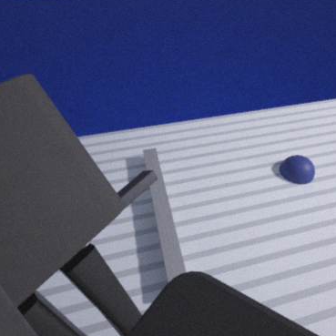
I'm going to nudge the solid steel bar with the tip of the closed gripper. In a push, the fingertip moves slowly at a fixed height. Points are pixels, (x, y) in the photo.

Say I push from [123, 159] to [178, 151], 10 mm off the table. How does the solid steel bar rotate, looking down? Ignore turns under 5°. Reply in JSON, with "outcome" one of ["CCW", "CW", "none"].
{"outcome": "CW"}
